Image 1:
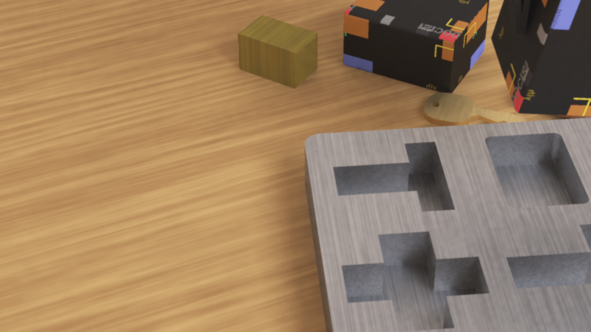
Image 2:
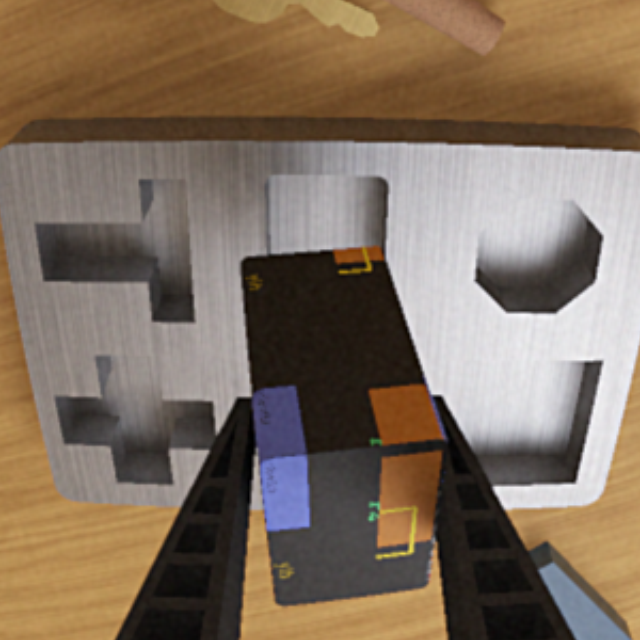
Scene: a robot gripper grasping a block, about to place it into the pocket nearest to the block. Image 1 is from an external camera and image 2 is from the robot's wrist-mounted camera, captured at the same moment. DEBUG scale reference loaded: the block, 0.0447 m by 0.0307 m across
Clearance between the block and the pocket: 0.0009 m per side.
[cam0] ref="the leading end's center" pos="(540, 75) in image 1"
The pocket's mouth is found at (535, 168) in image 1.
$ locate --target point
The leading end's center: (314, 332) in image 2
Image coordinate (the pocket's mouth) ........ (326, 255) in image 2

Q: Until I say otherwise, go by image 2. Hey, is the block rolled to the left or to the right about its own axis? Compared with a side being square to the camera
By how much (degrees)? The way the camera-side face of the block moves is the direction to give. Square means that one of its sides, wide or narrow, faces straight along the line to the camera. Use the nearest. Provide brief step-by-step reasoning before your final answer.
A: Across its leading end, its midline runs from (245, 338) to (381, 326)
Square to the camera, that would run from (247, 345) to (380, 319)
So it's rolled about 7° to the right
So: Right, 7°
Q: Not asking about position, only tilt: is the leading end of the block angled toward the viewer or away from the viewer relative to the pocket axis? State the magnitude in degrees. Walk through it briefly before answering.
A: Leading end at (314, 332)
50 mm back along its center line: (348, 506)
If it were straight, that would be at (309, 481)
The difference has a component of 27.7 px away from the viewer
At about 4.08 px/mm, that's 27.7 / 4.08 = 6.8 mm
Its rear end leans asin(6.8 / 50) = 8° that way, so its leading end points toward the viewer
So: Toward, 8°
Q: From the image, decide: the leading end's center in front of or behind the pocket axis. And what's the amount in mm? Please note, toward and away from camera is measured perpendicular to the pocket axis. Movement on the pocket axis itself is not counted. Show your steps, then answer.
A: Image 2: leading end at (314, 332), pocket at (326, 255)
Image 1: leading end at (540, 75), pocket at (535, 168)
Let g be the gap along the axis, d the offset away from image 2's camera, and s the offset to the right in image 2
s ≈ -2.5 mm
In image 2 it looks 17.3 mm out along the axis: 0.45 g + 0.89 d + 0.01 s = 17.3
In image 1 it looks 35.9 mm out along the axis: 0.79 g - 0.58 d + 0.19 s = 35.9
Solving: g = 44.0 mm, d = -2.8 mm
So: In front, 2.8 mm
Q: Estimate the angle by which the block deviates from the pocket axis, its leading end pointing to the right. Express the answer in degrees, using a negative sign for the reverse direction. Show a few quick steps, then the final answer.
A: Leading end at (314, 332)
50 mm back along its center line: (348, 506)
If it were straight, that would be at (309, 481)
The difference has a component of 40.3 px to the right
At about 5.6 px/mm, that's 40.3 / 5.6 = 7.2 mm
Its rear end leans asin(7.2 / 50) = 8° that way, so its leading end points to the left
So: -8
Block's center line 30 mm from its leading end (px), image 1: (564, 13)
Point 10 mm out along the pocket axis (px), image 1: (538, 149)
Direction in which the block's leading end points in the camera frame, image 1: [-0.14, 0.70, 0.70]
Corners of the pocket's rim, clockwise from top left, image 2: (264, 174), (389, 176), (382, 329), (268, 328)
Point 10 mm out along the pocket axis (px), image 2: (325, 272)
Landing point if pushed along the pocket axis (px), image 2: (317, 246)
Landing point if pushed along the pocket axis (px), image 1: (527, 165)
